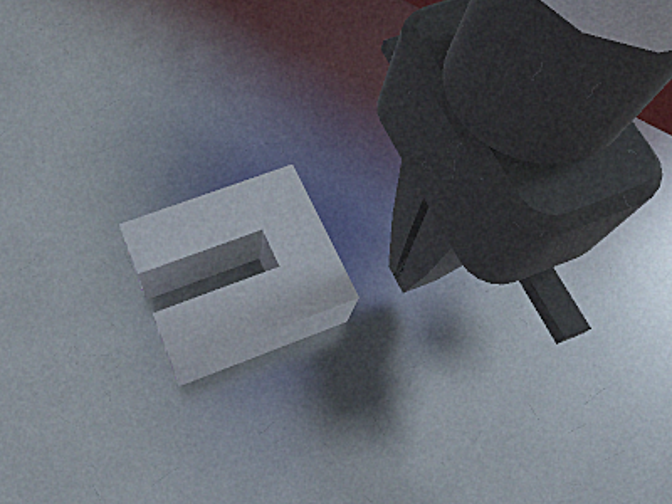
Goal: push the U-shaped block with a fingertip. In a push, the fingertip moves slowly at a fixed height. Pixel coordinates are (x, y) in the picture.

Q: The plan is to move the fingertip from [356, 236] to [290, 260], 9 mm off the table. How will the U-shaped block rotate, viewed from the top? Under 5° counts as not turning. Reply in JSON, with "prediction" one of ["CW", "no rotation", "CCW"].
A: {"prediction": "no rotation"}
